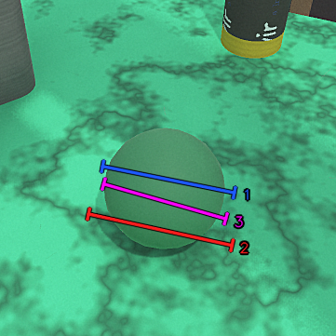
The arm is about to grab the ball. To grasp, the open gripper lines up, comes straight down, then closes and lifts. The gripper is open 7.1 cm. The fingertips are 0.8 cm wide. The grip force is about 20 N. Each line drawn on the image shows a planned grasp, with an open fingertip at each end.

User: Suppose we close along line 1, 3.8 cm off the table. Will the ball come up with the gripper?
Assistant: Yes
